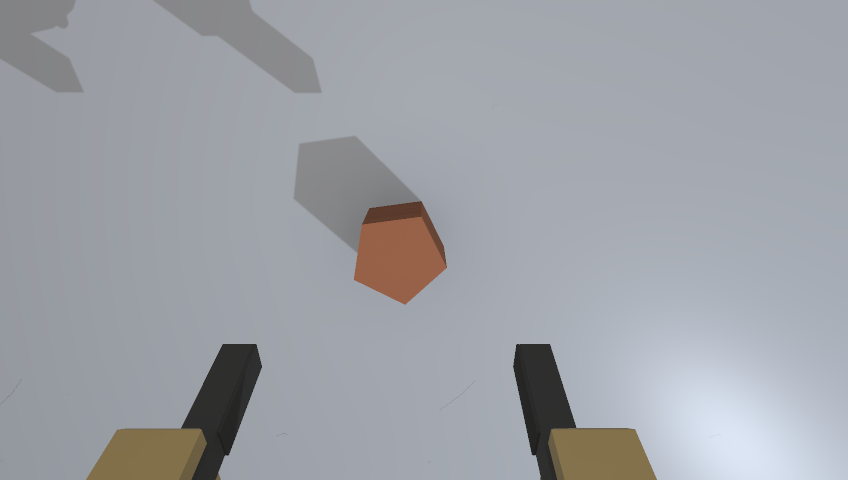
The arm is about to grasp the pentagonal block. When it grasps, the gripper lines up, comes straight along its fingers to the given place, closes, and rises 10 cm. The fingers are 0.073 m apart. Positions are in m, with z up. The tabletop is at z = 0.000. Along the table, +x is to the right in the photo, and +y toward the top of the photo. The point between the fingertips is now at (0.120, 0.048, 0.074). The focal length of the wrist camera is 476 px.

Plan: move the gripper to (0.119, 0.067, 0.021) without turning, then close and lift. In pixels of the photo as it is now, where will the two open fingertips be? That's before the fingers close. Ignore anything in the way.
(298, 237) and (489, 237)

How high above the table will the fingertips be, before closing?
0.021 m

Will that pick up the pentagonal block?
Yes.
